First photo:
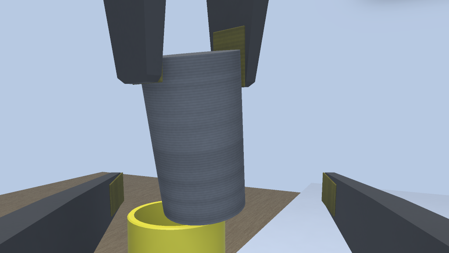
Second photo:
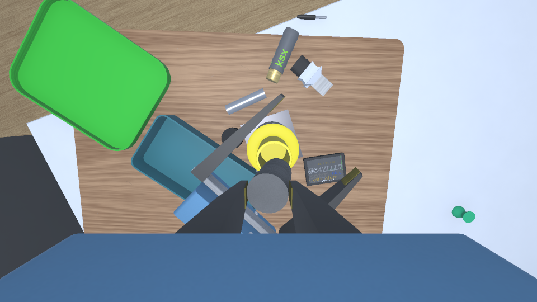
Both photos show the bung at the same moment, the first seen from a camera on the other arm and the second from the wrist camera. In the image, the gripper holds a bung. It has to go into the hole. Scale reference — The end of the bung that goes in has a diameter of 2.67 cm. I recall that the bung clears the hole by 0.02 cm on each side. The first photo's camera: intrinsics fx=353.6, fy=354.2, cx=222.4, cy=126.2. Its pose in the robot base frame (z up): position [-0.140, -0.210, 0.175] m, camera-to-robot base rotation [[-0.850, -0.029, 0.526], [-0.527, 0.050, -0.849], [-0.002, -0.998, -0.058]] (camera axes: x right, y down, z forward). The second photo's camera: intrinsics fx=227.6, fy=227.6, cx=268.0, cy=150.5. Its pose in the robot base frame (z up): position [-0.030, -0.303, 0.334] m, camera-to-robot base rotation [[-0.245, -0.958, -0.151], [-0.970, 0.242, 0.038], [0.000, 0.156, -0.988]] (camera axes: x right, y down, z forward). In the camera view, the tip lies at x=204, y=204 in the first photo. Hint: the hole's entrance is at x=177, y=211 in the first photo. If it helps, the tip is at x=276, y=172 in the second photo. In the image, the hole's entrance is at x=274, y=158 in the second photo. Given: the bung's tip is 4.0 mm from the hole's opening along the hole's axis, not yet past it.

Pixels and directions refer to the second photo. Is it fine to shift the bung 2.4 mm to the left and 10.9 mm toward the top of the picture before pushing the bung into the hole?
No. Swing the bung's back end 10 degrees to the right and 4 degrees toward the top of the picture, pivoting on its tip. Then make that move, and push it straight in.
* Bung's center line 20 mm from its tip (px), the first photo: x=198, y=142
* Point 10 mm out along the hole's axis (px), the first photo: x=176, y=181
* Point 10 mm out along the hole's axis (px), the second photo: x=274, y=161
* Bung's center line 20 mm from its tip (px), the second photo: x=273, y=180
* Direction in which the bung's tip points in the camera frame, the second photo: [0.18, -0.22, 0.96]
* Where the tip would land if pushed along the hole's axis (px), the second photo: x=276, y=171
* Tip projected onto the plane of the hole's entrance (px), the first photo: x=204, y=217
